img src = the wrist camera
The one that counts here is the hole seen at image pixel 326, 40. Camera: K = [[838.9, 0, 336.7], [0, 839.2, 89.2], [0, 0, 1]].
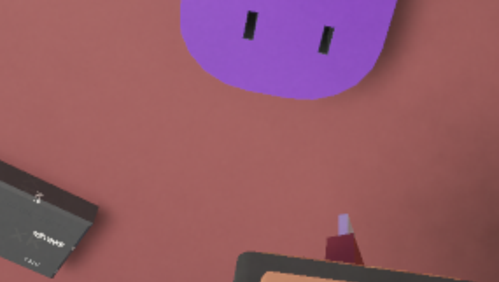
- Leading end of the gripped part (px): (347, 225)
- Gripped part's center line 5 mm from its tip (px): (347, 252)
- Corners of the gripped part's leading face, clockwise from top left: (338, 214), (347, 212), (355, 236), (346, 237)
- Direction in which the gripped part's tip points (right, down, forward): [0.00, -0.59, 0.81]
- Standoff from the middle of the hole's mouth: 26.2 mm
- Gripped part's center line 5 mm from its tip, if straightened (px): (347, 252)
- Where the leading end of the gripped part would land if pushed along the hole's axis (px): (345, 112)
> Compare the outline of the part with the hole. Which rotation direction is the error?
Counterclockwise
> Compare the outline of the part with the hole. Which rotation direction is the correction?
Clockwise
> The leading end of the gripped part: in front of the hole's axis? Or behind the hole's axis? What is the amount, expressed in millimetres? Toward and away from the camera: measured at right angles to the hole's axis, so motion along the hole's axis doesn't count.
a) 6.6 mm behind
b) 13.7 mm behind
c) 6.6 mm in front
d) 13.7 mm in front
b
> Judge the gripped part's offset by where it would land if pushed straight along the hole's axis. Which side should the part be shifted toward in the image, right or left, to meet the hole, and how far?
Left, 3.2 mm
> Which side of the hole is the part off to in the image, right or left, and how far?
Right, 3.2 mm
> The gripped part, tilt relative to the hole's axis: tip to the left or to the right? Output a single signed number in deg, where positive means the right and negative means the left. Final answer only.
0
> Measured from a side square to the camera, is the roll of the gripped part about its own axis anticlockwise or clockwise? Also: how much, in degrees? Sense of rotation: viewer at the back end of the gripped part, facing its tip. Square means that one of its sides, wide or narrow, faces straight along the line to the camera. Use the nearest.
13° anticlockwise
